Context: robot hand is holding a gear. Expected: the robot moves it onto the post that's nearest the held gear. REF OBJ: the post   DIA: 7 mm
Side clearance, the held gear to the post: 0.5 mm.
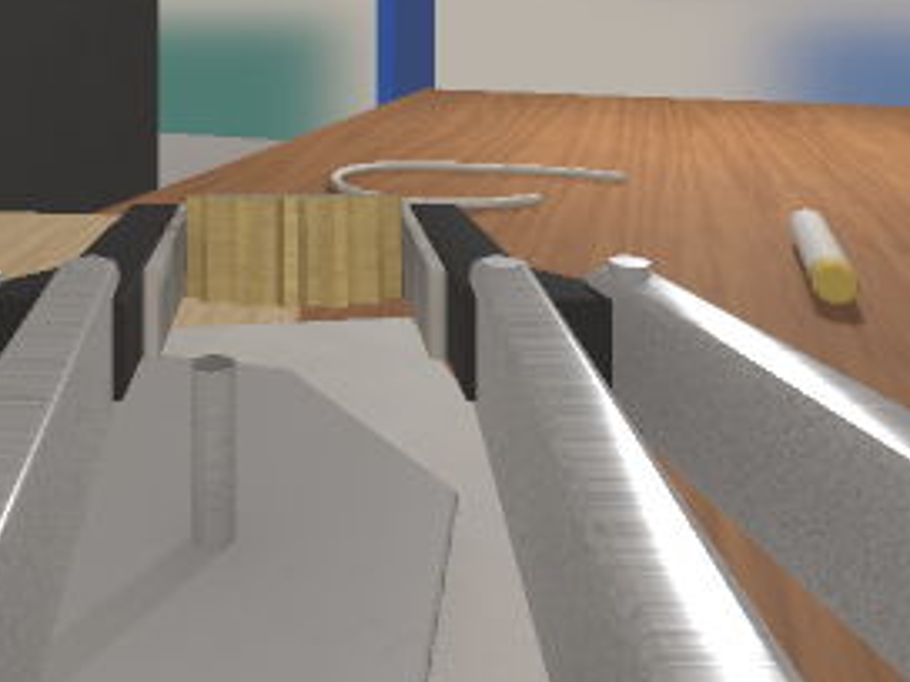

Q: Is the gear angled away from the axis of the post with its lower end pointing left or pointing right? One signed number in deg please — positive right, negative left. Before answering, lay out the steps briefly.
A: Lower end at (294, 292)
10 mm back along its center line: (294, 227)
If it were straight, that would be at (294, 229)
The difference has a component of 0.3 px right
At about 6.29 px/mm, that's 0.3 / 6.29 = 0.0 mm
Its back end leans asin(0.0 / 10) = 0° that way
=> 0
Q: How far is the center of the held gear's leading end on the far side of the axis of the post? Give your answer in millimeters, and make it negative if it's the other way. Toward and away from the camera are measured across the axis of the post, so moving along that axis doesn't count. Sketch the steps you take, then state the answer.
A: Lower end at (294, 292), post at (213, 363)
Gap along the axis ≈ 12.0 mm
Pushed straight on, it lands at (294, 368)
Its miss has a component of 6.8 px toward the camera
Scale that way ≈ 2.54 px/mm
Offset = 6.8 / 2.54 = 2.7 mm
=> -2.7
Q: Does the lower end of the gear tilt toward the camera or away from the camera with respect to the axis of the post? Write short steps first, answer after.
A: Lower end at (294, 292)
10 mm back along its center line: (294, 227)
If it were straight, that would be at (294, 229)
The difference has a component of 3.0 px away from the camera
At about 1.6 px/mm, that's 3.0 / 1.6 = 1.9 mm
Its back end leans asin(1.9 / 10) = 11° that way, so its lower end points toward the camera
=> toward
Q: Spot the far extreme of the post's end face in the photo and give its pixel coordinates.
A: (214, 354)
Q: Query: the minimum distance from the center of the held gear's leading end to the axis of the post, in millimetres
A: 13.2 mm
